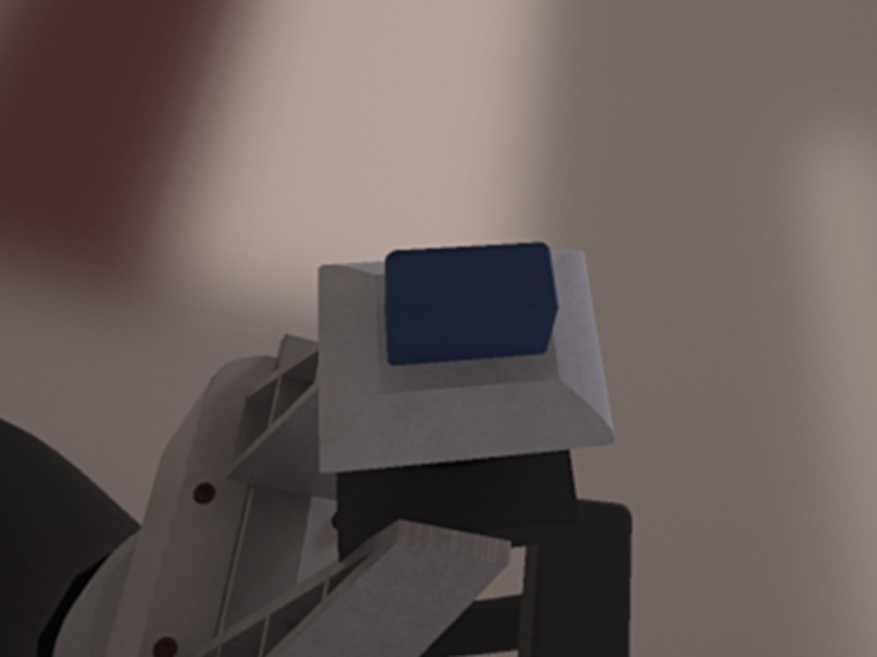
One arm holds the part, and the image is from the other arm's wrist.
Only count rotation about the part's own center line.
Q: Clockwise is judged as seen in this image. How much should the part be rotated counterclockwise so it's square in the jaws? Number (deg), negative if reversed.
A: -11.0
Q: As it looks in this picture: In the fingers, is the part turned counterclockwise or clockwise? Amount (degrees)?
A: 11.0° counterclockwise
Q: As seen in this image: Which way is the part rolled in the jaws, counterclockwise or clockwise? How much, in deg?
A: 11.0° counterclockwise
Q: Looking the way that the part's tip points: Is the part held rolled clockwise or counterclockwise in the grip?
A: Clockwise
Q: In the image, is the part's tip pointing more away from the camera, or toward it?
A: Toward
